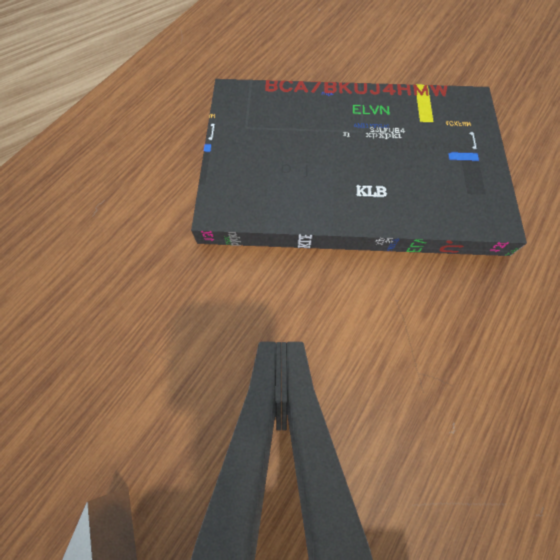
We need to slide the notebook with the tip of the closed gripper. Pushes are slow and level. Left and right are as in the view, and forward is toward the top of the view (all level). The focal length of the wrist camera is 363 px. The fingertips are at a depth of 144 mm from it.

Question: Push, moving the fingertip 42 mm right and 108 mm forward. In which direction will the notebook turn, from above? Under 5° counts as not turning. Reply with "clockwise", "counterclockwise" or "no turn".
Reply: no turn
